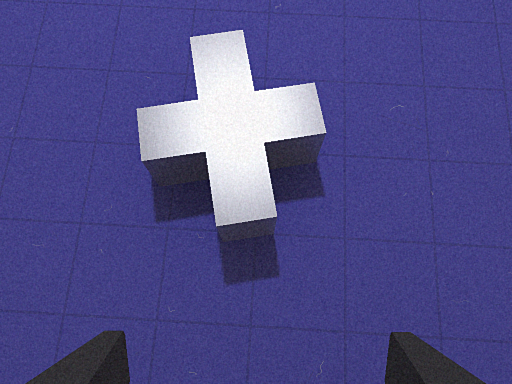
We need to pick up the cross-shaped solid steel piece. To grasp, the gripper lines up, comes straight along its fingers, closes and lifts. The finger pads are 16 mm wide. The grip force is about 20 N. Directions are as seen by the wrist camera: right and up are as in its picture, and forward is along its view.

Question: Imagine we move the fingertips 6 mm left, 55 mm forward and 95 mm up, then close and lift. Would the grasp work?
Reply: No
